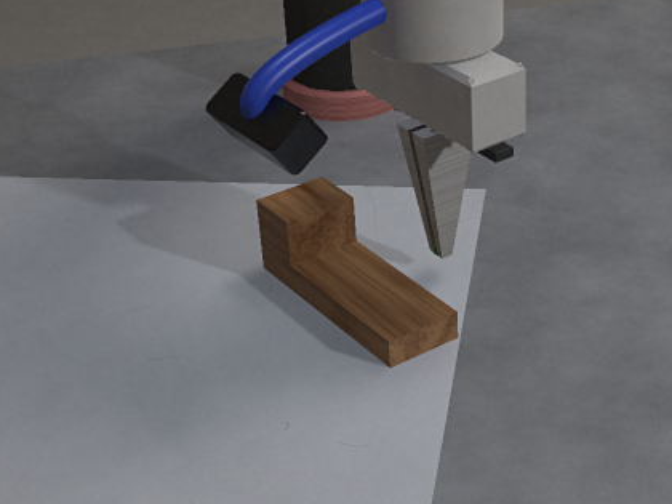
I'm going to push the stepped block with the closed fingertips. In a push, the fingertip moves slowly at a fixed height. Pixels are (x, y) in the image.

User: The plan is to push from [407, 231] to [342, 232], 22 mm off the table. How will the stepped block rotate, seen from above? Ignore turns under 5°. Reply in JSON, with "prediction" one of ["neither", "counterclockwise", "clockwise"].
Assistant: {"prediction": "counterclockwise"}
